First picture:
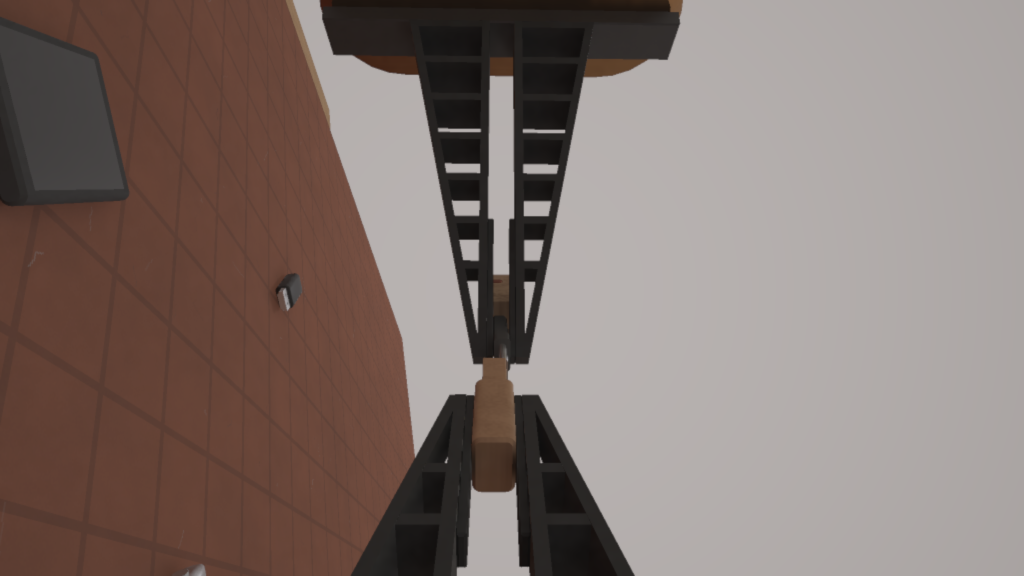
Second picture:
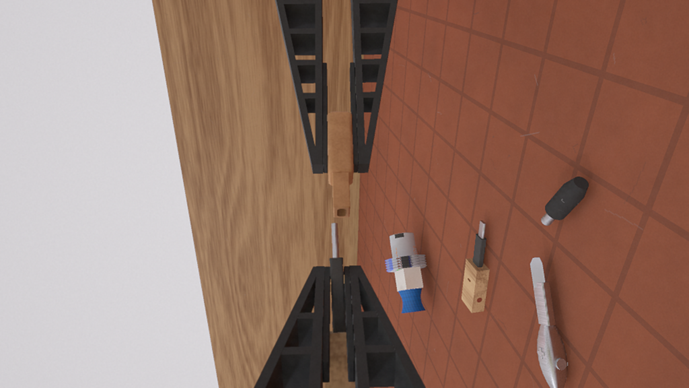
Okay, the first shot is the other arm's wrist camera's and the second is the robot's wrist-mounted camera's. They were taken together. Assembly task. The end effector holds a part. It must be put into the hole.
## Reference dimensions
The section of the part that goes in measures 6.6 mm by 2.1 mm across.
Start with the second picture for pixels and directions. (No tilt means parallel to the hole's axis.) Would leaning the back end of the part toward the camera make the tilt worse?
No

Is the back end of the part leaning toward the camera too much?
No

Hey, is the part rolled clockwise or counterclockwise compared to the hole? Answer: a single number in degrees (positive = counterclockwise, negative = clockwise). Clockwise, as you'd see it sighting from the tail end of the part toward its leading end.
0

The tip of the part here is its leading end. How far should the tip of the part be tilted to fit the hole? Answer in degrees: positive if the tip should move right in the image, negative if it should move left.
+2°

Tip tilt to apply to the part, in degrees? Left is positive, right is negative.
-2°
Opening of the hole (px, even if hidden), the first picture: (494, 375)
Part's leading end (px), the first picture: (504, 370)
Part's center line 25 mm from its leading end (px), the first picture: (500, 338)
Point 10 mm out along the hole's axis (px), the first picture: (494, 355)
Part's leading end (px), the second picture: (334, 224)
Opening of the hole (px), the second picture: (341, 212)
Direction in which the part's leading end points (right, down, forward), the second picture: [-0.05, -0.97, 0.25]
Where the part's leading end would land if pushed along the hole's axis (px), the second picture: (334, 213)
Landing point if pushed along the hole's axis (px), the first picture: (504, 378)
